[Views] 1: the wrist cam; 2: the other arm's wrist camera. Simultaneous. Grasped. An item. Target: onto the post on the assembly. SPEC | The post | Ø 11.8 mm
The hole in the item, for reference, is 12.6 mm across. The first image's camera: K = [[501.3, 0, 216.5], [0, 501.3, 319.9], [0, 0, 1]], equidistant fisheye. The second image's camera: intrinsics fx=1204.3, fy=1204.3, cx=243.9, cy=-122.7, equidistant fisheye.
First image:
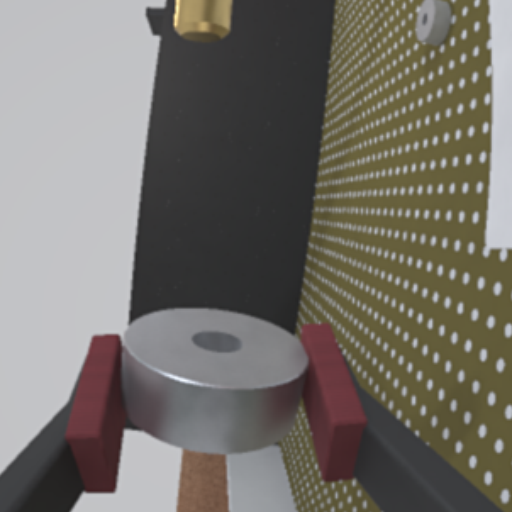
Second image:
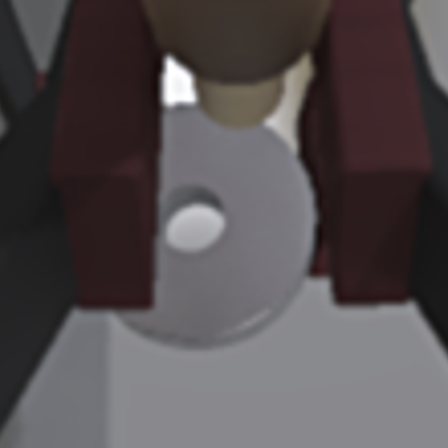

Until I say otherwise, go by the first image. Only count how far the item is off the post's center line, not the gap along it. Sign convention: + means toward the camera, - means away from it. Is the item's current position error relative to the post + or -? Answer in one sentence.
The error is -.
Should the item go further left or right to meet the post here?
left
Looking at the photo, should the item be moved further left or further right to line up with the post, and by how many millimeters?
Further left, 9.2 mm
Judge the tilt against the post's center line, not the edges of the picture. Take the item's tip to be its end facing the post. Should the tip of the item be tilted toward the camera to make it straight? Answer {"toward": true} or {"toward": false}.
{"toward": false}
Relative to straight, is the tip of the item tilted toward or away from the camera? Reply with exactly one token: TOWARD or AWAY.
TOWARD
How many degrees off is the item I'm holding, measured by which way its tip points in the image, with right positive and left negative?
3°
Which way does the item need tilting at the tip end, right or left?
Left
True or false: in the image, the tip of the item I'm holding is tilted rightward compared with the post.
True
